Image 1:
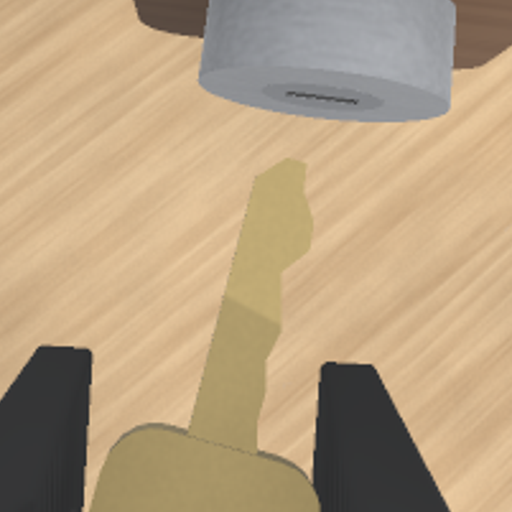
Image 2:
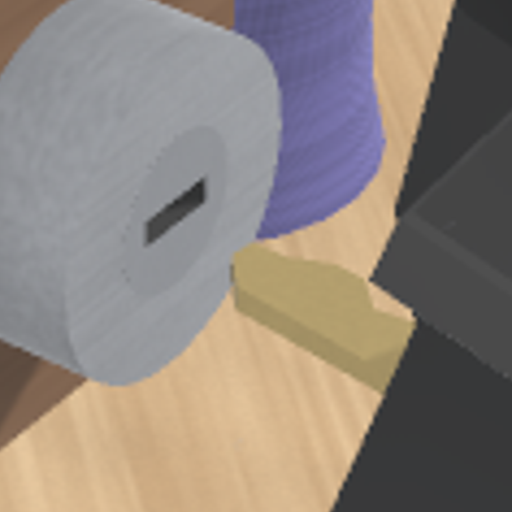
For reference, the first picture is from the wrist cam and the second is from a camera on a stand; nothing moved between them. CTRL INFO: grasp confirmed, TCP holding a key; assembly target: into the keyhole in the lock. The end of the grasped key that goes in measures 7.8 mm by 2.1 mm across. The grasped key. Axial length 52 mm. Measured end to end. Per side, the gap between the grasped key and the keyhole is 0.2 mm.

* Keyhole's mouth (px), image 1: (322, 97)
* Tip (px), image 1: (295, 161)
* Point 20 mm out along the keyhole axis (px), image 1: (303, 280)
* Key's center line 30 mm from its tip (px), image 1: (223, 446)
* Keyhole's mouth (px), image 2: (176, 211)
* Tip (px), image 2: (241, 259)
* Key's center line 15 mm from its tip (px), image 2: (392, 346)
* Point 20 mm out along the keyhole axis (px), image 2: (397, 304)
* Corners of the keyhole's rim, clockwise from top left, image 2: (145, 221), (207, 174), (206, 200), (144, 248)
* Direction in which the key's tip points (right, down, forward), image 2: [-0.74, -0.40, 0.54]
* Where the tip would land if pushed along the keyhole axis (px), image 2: (159, 225)
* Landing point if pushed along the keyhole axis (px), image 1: (303, 95)

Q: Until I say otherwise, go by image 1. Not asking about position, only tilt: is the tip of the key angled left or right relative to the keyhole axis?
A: Right

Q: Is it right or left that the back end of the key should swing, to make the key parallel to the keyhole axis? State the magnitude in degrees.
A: Right, 8°

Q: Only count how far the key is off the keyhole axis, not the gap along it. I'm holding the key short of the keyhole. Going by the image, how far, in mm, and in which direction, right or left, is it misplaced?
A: 2.2 mm, left

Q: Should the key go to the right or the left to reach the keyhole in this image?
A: The right

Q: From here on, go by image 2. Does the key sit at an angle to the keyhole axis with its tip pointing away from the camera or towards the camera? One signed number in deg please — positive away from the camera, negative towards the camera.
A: +6
